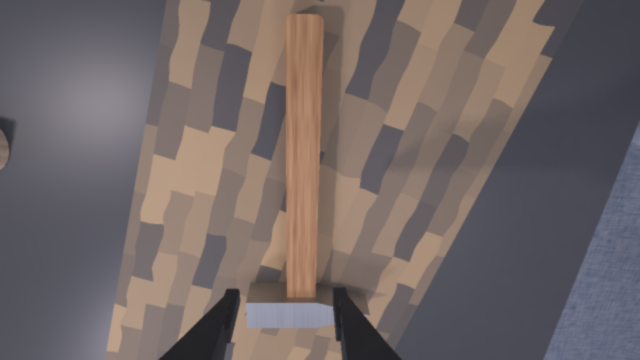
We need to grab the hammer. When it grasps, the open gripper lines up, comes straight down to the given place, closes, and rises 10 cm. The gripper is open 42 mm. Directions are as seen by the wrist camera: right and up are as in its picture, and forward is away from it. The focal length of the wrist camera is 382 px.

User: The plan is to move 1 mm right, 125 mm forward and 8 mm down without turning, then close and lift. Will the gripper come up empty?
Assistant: No.

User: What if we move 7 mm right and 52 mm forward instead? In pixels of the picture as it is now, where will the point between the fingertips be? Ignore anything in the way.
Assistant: [306, 268]

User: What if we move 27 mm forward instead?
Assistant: [290, 278]

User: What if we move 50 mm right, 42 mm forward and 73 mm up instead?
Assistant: [381, 143]

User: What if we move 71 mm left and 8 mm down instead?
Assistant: [130, 312]

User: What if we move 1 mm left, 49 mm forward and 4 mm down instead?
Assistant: [292, 276]

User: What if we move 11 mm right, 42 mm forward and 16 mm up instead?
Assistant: [313, 244]

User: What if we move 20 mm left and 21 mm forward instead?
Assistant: [250, 282]

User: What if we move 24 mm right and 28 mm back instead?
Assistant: [341, 316]
